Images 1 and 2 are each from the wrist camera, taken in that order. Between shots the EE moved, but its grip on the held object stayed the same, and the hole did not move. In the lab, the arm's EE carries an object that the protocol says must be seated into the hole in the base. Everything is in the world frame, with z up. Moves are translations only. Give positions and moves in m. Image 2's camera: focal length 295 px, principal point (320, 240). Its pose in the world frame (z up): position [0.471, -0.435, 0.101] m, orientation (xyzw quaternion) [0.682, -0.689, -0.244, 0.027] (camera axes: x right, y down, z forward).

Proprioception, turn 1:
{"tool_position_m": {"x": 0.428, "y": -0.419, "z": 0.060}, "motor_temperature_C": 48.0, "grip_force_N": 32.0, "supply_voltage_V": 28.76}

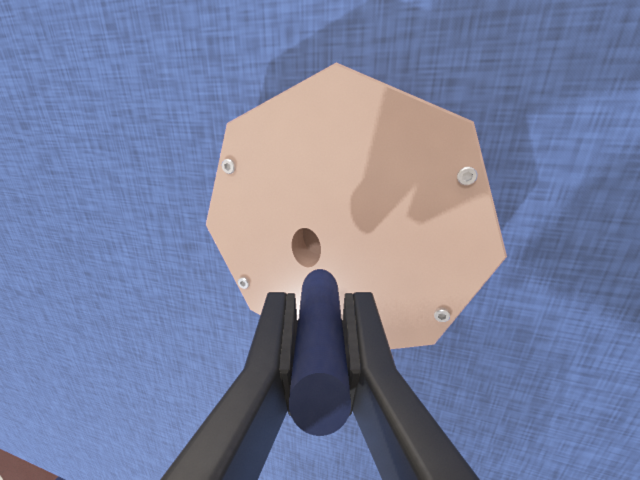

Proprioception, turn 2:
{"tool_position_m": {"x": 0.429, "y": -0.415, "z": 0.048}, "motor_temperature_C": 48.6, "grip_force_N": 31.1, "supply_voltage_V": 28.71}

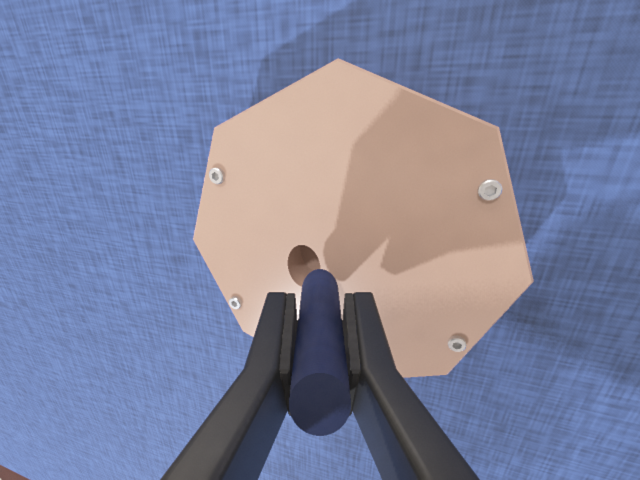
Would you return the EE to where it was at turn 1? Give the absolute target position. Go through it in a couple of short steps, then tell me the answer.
Now at {"x": 0.429, "y": -0.415, "z": 0.048}
Move by {"x": -0.001, "y": -0.004, "z": 0.012}
x: 0.429 - 0.001 = 0.428
y: -0.415 - 0.004 = -0.419
z: 0.048 + 0.012 = 0.060
Final answer: {"x": 0.428, "y": -0.419, "z": 0.060}

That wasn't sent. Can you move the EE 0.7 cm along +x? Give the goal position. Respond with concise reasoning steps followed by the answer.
Now at {"x": 0.429, "y": -0.415, "z": 0.048}
Move by {"x": 0.007, "y": 0.000, "z": 0.000}
x: 0.429 + 0.007 = 0.436
y: -0.415 + 0.000 = -0.415
z: 0.048 + 0.000 = 0.048
Final answer: {"x": 0.436, "y": -0.415, "z": 0.048}
